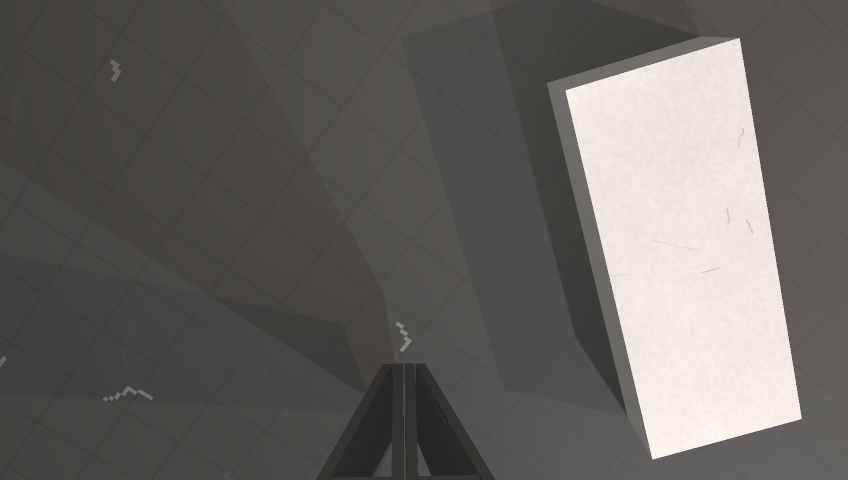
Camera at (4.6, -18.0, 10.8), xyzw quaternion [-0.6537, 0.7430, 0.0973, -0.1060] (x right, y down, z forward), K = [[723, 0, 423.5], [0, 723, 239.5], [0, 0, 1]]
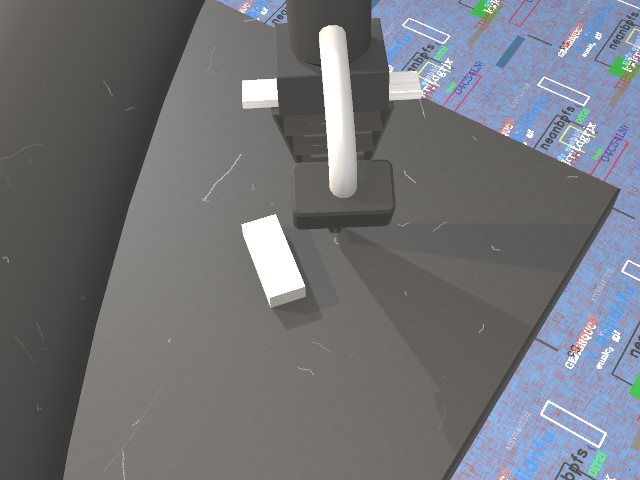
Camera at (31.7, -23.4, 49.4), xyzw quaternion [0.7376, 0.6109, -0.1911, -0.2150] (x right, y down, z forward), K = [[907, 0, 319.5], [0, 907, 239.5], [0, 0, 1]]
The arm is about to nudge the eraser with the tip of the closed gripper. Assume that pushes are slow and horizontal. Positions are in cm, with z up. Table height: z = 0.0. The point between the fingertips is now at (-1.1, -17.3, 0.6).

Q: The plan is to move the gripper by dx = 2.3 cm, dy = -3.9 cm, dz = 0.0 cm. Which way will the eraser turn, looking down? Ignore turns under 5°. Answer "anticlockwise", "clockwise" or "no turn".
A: clockwise

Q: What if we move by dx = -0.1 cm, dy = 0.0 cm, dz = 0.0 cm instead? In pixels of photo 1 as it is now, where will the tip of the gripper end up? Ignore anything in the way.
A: (404, 406)
